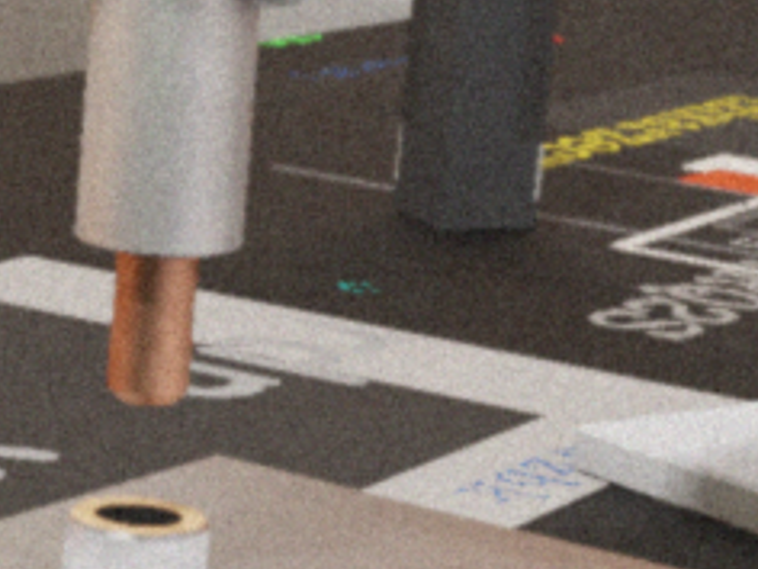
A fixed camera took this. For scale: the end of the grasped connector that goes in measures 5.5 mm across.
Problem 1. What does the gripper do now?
It's lined up and straight, so slide it straight in.
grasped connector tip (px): (146, 398)
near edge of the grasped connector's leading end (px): (146, 405)
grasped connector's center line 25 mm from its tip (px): (174, 30)
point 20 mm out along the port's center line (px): (163, 224)
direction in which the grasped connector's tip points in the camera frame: [-0.08, 0.99, 0.12]
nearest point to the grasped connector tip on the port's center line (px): (148, 398)
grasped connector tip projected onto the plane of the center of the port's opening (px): (136, 515)
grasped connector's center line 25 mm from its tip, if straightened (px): (178, 30)
